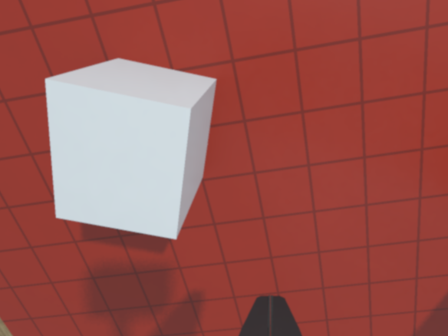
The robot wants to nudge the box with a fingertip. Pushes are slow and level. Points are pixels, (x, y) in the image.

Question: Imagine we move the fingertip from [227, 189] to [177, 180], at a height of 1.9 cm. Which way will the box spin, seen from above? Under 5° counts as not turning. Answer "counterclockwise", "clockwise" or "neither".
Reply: clockwise
